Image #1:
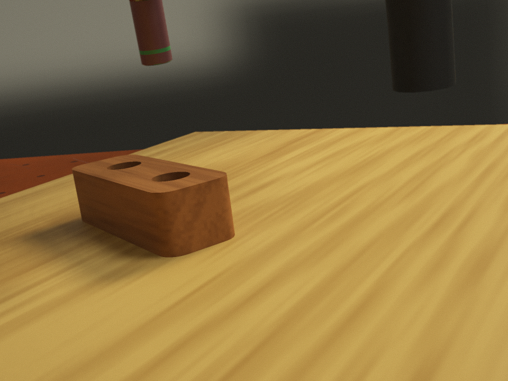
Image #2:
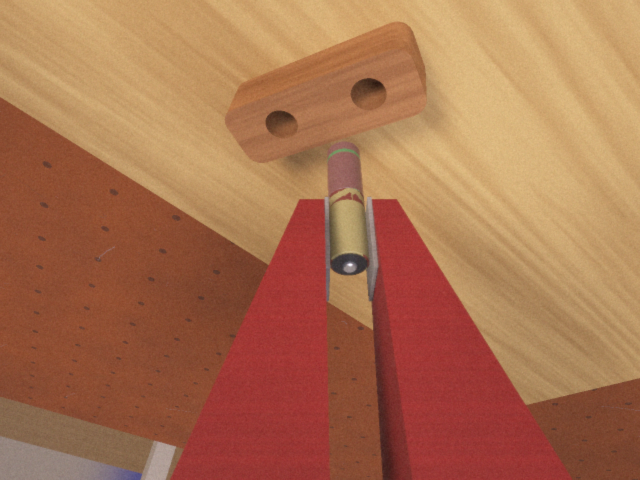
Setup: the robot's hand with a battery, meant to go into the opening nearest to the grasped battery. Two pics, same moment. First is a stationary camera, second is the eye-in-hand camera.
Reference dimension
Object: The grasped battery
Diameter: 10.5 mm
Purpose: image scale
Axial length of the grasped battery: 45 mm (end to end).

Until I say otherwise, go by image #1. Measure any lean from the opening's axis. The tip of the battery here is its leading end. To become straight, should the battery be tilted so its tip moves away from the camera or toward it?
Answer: It should be tilted so its tip moves toward the camera.
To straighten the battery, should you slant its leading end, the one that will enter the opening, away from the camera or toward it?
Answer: toward
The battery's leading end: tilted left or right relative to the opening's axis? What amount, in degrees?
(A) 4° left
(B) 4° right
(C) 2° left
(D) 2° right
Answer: D
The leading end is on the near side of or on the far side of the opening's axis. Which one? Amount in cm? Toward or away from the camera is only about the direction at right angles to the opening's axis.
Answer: 0.6 cm to the far side
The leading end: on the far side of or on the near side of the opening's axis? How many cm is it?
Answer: 0.6 cm to the far side
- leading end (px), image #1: x=157, y=62
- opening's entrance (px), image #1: x=170, y=176
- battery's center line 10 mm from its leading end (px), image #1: x=151, y=32
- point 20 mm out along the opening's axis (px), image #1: x=161, y=118
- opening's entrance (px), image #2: x=368, y=94
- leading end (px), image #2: x=343, y=153
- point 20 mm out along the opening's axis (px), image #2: x=365, y=125
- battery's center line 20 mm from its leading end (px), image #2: x=345, y=198
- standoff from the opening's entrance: 3.8 cm
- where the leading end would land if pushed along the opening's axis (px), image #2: x=353, y=89
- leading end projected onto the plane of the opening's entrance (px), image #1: x=174, y=172
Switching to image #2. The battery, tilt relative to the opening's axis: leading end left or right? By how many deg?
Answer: 8° left
